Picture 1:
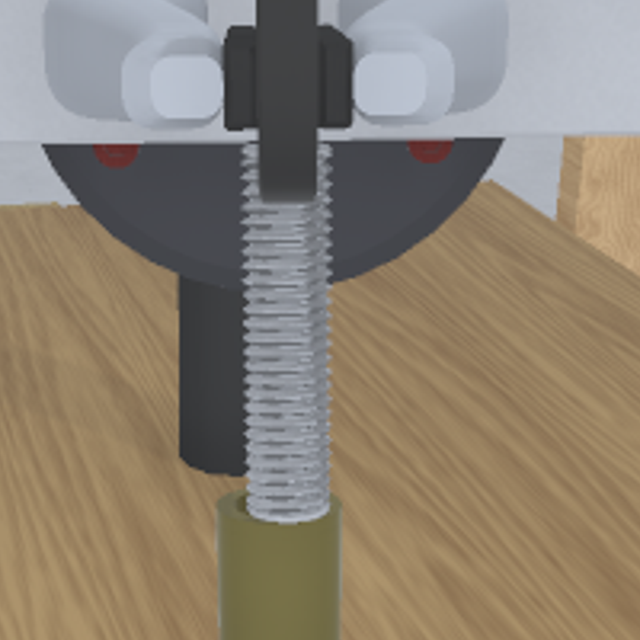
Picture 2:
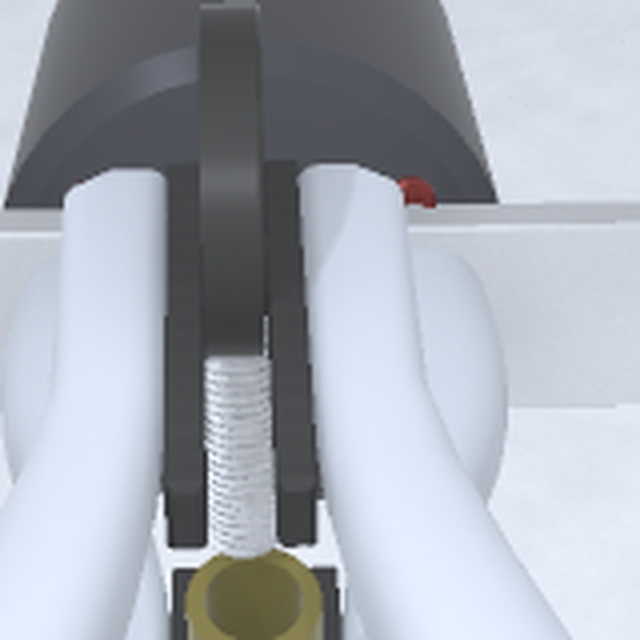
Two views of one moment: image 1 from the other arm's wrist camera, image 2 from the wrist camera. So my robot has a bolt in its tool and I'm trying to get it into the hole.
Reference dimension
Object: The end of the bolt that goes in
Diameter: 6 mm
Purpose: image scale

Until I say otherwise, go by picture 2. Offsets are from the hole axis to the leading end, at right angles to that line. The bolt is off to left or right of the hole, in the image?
Left
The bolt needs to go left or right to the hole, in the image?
Right
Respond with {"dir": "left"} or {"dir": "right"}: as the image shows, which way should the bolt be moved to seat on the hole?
{"dir": "right"}
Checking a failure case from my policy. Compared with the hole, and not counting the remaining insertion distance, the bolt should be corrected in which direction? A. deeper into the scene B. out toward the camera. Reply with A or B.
B
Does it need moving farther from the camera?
No.
